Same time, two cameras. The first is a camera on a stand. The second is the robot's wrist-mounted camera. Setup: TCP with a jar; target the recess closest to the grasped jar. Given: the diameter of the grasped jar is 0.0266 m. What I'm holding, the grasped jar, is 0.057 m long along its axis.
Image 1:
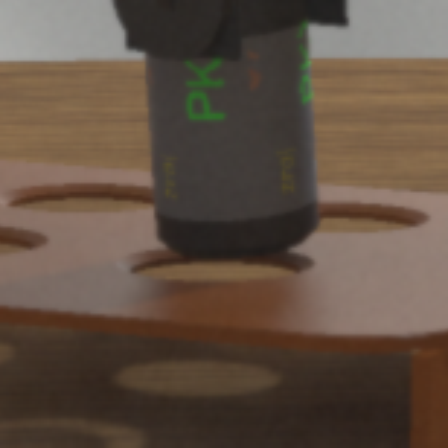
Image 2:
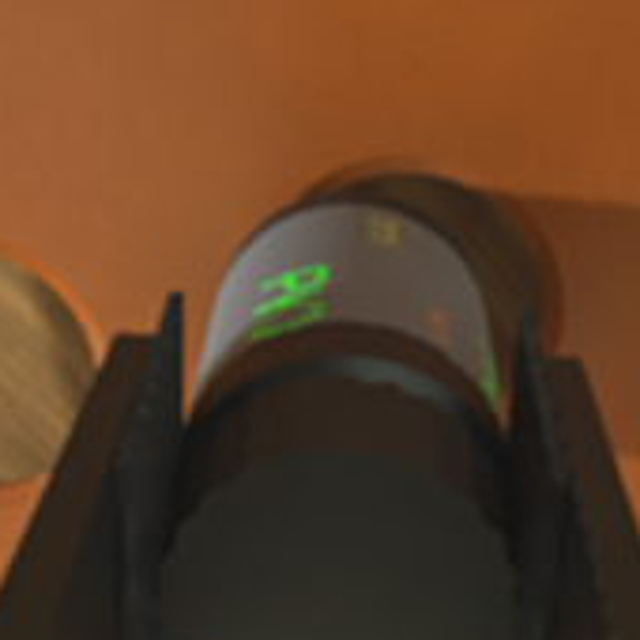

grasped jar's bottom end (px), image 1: (238, 241)
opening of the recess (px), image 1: (216, 262)
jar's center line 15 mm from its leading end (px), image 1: (233, 150)
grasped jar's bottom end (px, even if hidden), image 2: (352, 314)
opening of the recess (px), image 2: (408, 310)
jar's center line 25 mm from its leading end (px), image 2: (347, 418)
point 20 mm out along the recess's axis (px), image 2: (389, 385)
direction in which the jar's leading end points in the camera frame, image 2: [-0.05, -0.48, 0.87]
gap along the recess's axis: 2.8 mm
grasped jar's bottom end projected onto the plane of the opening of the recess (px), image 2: (355, 304)
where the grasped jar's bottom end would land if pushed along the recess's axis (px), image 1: (238, 258)
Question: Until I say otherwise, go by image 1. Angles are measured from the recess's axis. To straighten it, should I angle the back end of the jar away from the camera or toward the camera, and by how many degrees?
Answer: Away from the camera, 4.2 degrees
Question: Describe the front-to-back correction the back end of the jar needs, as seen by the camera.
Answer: Leaning away from the camera
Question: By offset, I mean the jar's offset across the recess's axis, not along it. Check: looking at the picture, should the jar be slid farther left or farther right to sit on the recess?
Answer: Farther left
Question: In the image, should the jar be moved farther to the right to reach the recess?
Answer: No
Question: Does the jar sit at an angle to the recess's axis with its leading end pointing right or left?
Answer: right
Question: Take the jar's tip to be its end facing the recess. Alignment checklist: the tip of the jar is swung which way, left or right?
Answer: right
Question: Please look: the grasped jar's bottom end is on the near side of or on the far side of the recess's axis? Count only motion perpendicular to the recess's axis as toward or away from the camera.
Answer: far side
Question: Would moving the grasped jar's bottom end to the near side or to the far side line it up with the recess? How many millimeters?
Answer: 4.2 mm to the near side
